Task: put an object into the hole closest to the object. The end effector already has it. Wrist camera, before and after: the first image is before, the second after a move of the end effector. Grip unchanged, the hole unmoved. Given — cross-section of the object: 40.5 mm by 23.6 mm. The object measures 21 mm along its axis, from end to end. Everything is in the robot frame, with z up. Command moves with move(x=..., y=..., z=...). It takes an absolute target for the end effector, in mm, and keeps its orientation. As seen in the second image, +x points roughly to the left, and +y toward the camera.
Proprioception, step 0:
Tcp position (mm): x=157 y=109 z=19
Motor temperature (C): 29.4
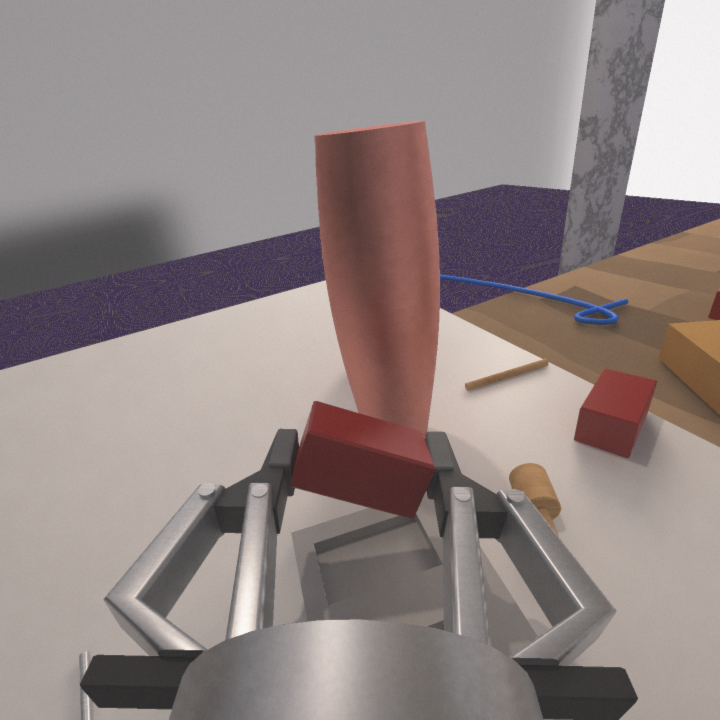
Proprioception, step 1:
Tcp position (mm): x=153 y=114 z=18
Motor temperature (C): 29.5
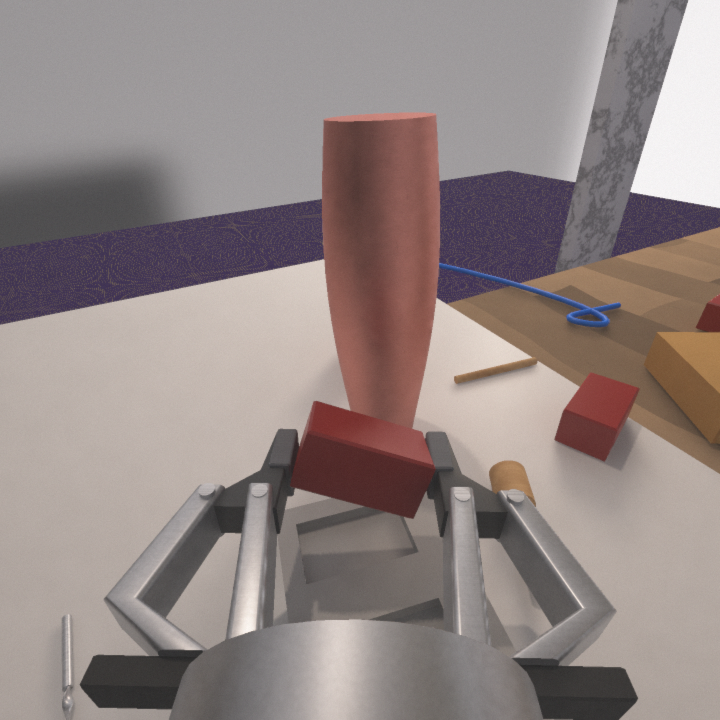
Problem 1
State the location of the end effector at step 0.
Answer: x=157 y=109 z=19

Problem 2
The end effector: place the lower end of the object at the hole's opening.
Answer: move(x=154, y=112, z=-16)
